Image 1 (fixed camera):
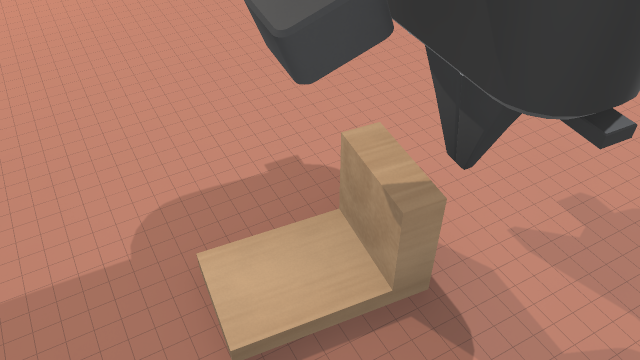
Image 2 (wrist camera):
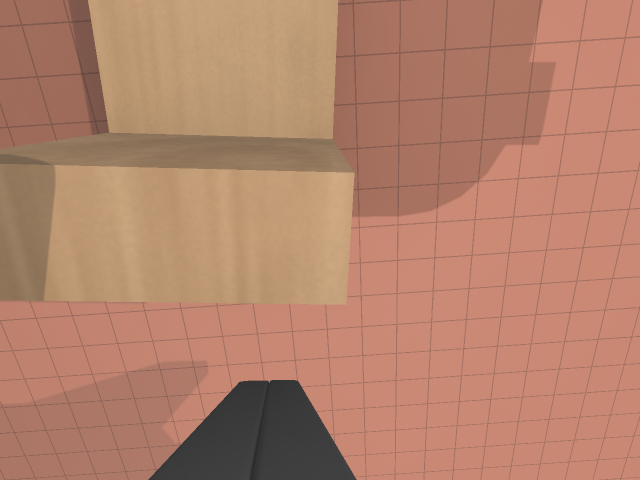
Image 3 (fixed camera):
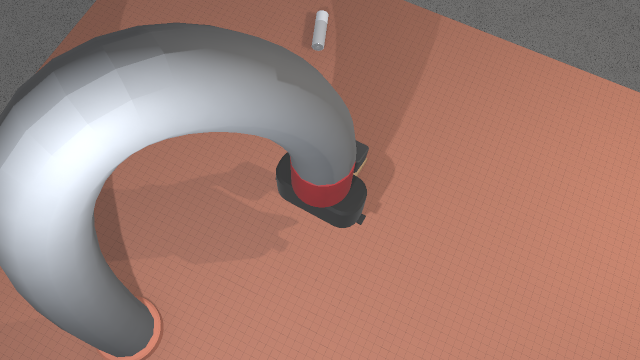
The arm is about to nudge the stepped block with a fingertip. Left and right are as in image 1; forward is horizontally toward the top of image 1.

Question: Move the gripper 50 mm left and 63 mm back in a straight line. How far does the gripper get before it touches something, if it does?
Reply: About 34 mm
